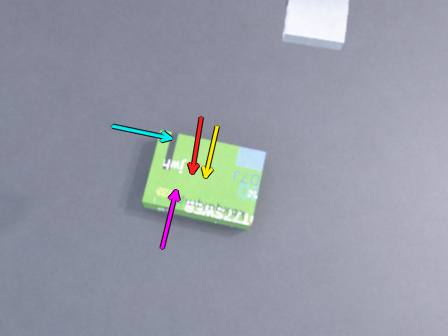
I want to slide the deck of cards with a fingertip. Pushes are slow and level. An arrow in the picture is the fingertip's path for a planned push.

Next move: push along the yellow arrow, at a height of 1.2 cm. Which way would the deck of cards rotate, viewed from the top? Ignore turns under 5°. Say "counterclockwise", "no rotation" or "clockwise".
no rotation
